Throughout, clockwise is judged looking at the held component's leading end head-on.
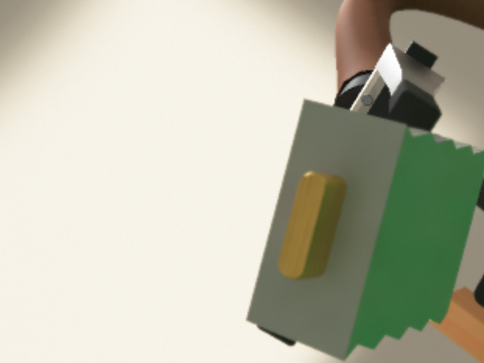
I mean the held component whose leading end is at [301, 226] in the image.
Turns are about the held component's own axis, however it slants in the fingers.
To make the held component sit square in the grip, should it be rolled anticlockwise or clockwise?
Clockwise
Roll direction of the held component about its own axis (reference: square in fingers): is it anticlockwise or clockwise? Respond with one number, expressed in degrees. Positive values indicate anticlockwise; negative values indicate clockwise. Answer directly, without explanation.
19
